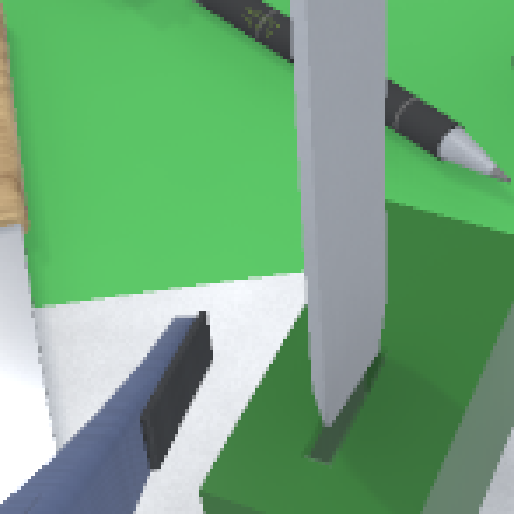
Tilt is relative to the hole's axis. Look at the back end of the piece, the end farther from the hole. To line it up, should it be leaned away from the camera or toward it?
Toward it
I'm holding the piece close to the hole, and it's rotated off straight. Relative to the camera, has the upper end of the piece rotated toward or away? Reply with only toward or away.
away
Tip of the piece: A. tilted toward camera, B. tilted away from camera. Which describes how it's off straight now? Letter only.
A
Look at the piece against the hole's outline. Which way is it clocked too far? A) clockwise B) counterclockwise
A
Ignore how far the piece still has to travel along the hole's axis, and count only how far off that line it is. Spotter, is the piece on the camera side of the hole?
No
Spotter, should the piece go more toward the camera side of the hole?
Yes
